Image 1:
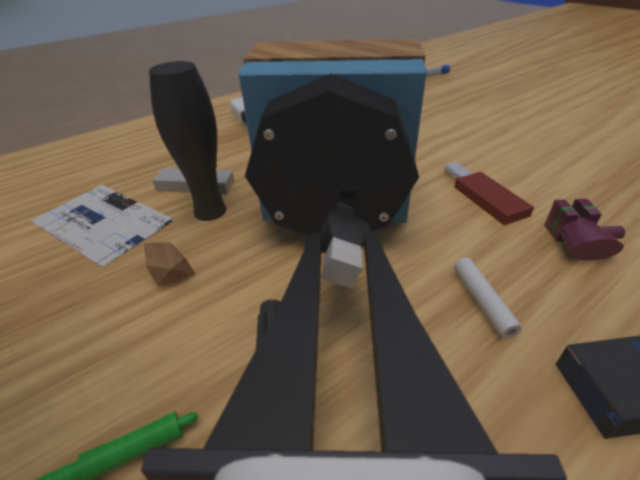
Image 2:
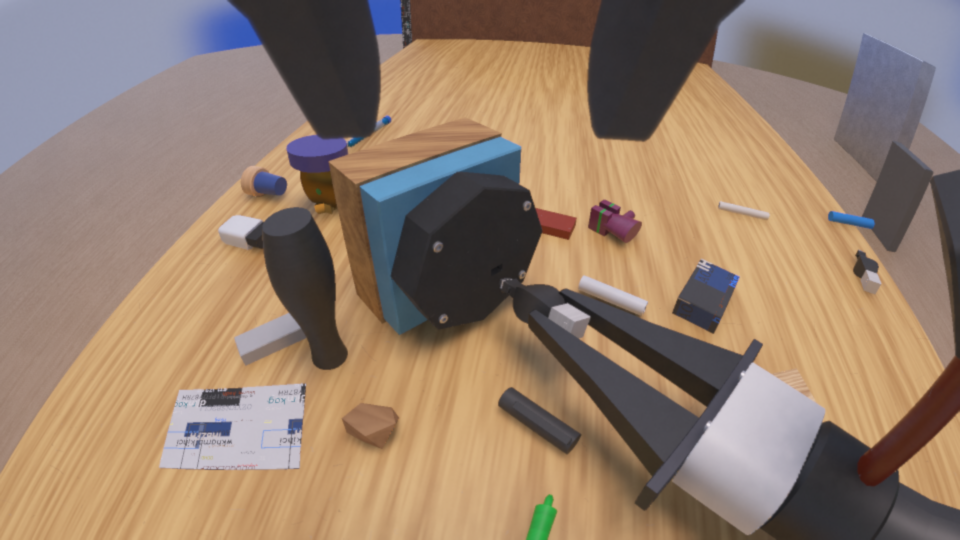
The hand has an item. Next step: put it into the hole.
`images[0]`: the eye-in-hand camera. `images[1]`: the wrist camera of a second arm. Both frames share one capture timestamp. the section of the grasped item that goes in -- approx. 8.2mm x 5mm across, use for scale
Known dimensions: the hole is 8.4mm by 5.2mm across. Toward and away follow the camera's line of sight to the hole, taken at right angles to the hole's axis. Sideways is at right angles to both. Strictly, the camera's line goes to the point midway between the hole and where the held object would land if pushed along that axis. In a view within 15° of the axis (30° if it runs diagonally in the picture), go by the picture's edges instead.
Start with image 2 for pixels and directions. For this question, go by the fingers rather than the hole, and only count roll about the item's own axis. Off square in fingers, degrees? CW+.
+21°

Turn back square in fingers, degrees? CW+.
-21°

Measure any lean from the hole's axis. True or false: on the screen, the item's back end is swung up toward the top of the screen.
True

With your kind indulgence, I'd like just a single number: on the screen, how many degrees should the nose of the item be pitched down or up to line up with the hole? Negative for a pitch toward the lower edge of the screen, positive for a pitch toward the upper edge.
+4°

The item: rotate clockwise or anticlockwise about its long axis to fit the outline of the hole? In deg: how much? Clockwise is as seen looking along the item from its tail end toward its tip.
Anticlockwise, 21°

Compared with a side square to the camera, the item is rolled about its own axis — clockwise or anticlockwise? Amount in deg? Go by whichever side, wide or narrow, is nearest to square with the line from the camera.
Hard to tell from this view: probably between 11° anticlockwise and 40° anticlockwise. A closer look or another angle would help.

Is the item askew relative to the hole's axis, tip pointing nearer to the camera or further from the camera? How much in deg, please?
Further, 4°
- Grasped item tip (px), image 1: (343,206)
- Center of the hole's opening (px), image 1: (348,195)
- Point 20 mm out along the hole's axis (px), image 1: (347,217)
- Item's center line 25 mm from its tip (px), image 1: (343,232)
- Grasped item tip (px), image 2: (502,281)
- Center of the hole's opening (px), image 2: (496,269)
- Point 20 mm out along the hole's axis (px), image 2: (521,288)
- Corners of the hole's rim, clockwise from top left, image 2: (491,269), (502,263), (502,270), (491,276)
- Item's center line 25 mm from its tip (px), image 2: (534,301)
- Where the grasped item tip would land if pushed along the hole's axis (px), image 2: (494,274)
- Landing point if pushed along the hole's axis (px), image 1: (344,198)

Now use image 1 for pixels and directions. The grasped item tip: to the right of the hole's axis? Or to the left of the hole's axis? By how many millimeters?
Left, 1.9 mm
